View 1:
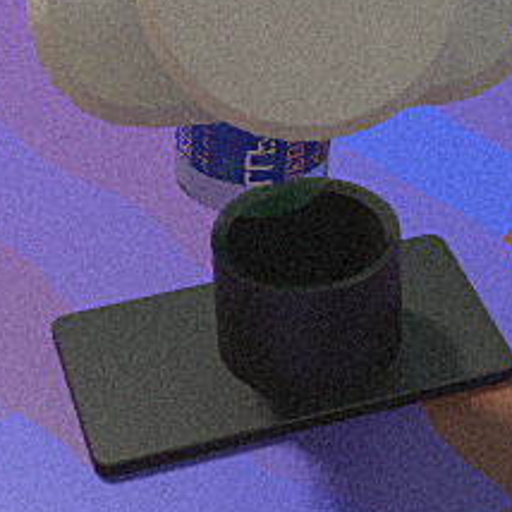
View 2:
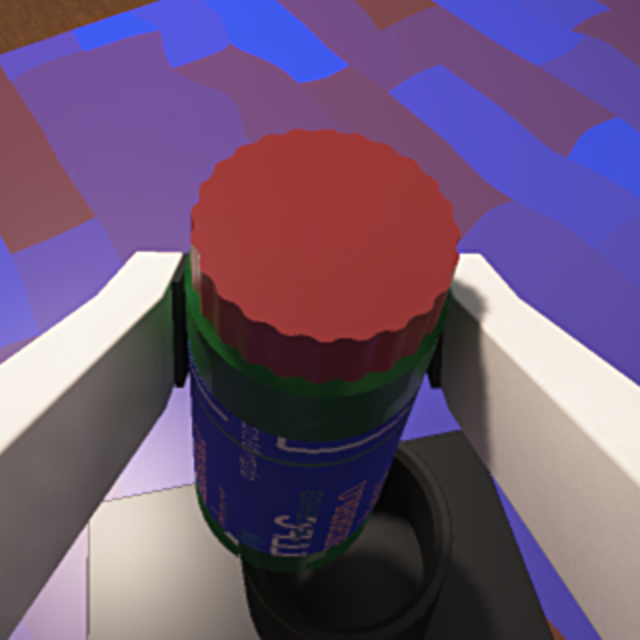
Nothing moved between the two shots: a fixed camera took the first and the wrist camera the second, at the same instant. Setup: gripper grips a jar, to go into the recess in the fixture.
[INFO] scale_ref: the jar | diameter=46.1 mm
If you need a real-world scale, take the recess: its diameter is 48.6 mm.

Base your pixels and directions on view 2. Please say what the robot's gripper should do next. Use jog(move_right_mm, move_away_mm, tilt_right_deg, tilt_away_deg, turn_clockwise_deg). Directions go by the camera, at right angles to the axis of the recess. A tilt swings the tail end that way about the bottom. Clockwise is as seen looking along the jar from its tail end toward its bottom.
jog(15.5, -3.0, -5, 2, 0)
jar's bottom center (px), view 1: (250, 173)
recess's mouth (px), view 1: (305, 231)
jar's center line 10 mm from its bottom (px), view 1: (252, 146)
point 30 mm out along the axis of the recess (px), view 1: (302, 150)
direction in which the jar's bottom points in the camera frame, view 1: [-0.07, 0.85, 0.52]
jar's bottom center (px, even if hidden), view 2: (286, 474)
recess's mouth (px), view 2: (344, 521)
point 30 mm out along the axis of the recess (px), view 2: (349, 471)
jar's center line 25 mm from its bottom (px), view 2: (293, 430)
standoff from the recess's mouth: 20.6 mm
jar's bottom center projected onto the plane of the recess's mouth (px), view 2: (287, 508)
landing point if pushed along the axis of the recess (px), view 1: (254, 229)
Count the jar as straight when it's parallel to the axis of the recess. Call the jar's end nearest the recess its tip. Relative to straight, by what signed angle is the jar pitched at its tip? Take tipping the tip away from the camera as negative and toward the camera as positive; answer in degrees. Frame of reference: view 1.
-2°
